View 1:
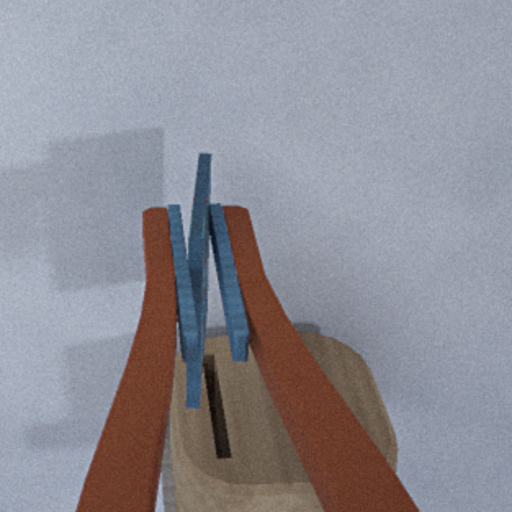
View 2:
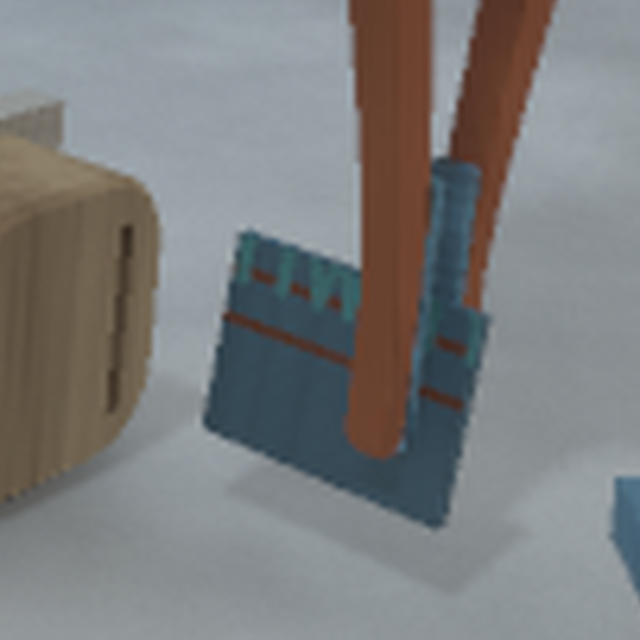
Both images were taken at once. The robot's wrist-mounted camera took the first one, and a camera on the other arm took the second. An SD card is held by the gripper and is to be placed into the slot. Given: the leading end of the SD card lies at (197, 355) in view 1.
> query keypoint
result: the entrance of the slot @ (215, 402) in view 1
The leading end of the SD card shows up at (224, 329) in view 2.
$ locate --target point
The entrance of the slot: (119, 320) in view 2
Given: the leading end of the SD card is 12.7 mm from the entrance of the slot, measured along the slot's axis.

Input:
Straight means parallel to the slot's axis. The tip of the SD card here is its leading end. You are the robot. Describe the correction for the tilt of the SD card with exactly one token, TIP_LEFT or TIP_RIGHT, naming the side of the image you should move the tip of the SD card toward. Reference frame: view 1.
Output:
TIP_RIGHT

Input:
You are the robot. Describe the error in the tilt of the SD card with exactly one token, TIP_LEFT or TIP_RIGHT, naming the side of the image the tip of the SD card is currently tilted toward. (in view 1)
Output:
TIP_LEFT

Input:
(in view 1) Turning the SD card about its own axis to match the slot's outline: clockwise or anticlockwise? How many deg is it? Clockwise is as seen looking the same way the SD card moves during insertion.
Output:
9.3 deg anticlockwise

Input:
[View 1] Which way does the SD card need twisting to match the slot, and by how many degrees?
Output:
Counterclockwise, 9.3°

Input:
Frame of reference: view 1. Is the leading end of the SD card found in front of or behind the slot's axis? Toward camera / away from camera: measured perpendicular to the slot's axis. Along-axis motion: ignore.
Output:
In front

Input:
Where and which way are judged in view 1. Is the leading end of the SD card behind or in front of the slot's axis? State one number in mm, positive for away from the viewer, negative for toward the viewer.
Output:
-3

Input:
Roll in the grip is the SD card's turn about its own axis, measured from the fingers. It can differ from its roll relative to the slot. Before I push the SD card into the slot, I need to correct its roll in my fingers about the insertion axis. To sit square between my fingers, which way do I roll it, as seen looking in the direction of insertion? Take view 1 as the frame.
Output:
Counterclockwise

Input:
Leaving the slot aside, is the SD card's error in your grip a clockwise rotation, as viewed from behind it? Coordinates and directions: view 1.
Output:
Yes

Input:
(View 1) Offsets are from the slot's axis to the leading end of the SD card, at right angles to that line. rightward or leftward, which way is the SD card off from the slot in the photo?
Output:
leftward

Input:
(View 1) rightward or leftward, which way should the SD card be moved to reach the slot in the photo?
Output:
rightward
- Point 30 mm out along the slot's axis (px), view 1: (213, 260)
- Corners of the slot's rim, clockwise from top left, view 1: (201, 354), (214, 354), (231, 458), (216, 458)
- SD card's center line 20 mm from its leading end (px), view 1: (199, 256)
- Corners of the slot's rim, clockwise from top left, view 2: (121, 227), (134, 222), (118, 410), (105, 416)
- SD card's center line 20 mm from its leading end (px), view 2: (369, 386)
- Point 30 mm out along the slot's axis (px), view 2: (333, 405)
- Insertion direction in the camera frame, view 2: [-0.73, -0.25, 0.63]
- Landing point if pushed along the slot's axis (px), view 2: (137, 296)
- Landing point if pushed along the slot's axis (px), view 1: (199, 413)
